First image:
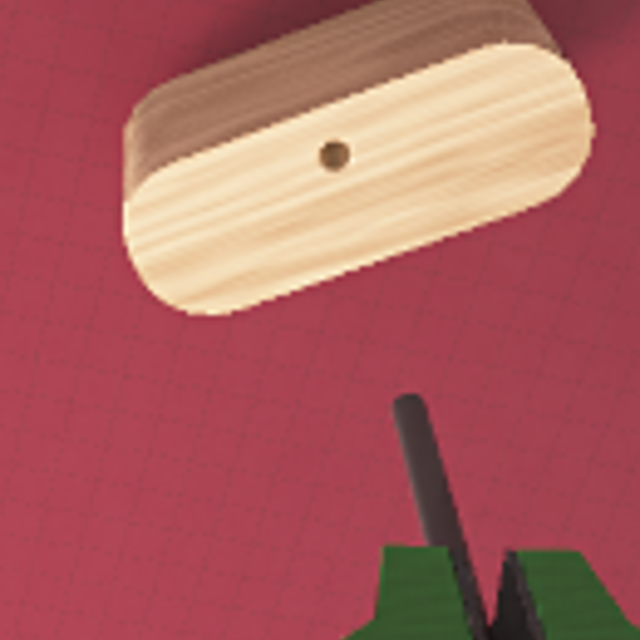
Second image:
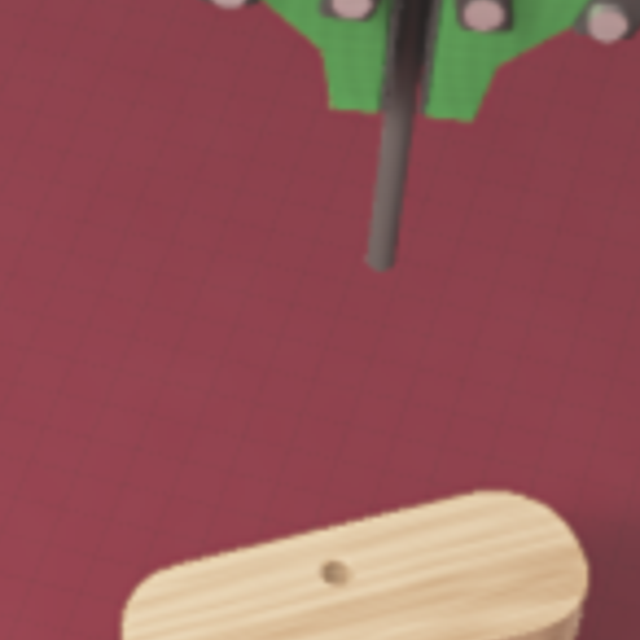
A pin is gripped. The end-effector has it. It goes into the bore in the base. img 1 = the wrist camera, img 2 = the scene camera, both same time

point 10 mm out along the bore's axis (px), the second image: [342, 529]
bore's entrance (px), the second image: [337, 571]
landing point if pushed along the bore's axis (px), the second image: [340, 569]
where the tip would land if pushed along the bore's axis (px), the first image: [339, 153]
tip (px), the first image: [408, 408]
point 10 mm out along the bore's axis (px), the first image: [343, 185]
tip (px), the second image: [381, 260]
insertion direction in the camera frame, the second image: [-0.02, 0.60, 0.80]
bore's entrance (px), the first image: [335, 156]
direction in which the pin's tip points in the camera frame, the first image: [0.01, -0.43, 0.90]
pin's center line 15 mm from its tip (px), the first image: [431, 490]
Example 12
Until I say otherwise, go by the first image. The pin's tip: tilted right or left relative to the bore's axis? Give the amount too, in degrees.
0°
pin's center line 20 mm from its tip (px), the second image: [394, 153]
